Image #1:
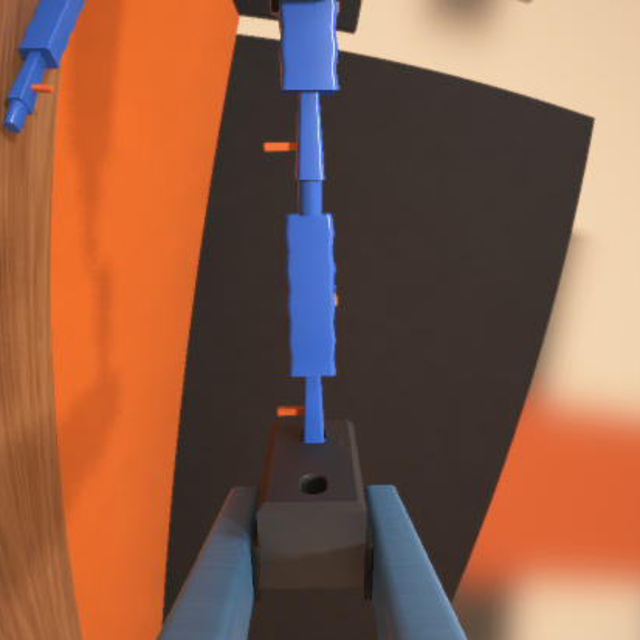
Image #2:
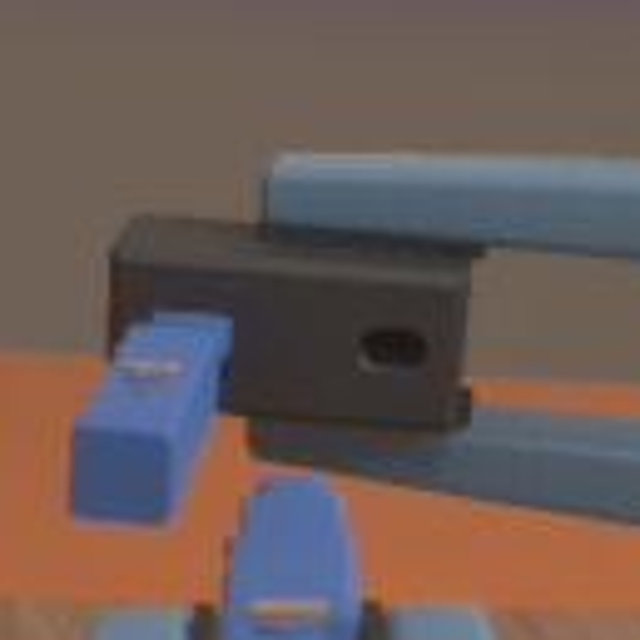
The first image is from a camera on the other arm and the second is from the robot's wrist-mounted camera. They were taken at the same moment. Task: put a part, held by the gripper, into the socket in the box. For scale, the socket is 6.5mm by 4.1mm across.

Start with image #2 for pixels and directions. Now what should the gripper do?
Swing the part's rear end 4.6° left, pivoting on its tip. Roll it 4.9° clockwise, as seen from its rear end. Move the part 6.5 mm right. Then slide it straight in.
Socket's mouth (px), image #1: (313, 483)
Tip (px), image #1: (309, 214)
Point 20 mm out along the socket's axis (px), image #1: (311, 365)
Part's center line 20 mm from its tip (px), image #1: (307, 85)
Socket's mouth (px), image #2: (392, 350)
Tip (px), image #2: (290, 493)
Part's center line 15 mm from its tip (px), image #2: (290, 567)
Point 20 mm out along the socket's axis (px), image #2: (385, 413)
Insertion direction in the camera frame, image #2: [0.11, -0.18, 0.98]
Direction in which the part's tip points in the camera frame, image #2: [0.03, -0.17, 0.98]
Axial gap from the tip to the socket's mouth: 42.2 mm
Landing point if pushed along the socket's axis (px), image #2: (327, 342)
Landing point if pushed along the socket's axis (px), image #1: (314, 465)

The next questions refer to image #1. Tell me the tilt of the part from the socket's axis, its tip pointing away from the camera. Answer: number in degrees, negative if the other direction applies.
4.7

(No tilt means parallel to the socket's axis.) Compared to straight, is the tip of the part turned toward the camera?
No
